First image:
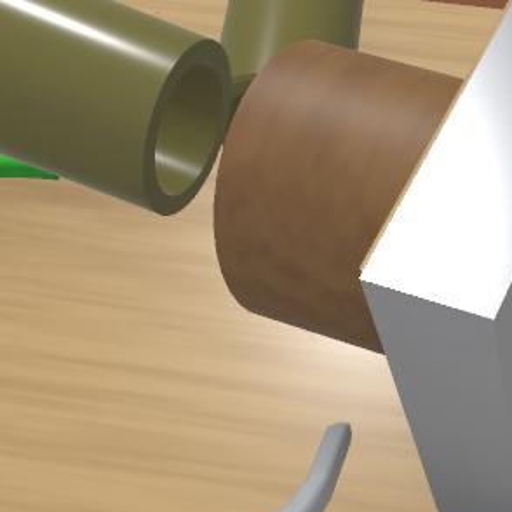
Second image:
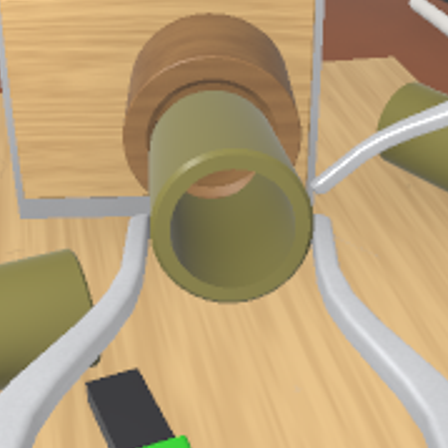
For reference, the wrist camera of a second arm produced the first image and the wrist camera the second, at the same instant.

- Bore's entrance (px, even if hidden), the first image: [294, 183]
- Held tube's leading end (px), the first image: [190, 129]
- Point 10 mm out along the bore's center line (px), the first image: [243, 168]
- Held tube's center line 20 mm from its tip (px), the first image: [76, 86]
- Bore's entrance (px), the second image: [212, 140]
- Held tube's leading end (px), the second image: [212, 152]
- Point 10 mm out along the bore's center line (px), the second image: [213, 158]
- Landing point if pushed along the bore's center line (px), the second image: [211, 119]
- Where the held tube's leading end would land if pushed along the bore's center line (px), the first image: [285, 157]
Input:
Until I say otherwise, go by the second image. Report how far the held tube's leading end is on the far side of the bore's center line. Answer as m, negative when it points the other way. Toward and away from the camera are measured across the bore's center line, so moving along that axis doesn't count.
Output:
-0.006
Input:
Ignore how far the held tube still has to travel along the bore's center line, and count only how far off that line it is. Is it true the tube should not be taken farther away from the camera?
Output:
No
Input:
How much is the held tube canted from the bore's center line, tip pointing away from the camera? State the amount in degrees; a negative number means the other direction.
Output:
12
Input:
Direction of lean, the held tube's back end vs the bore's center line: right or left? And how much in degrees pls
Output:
3 deg right
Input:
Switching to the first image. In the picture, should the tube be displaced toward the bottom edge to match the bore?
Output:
Yes
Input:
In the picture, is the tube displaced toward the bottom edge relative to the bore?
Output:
No
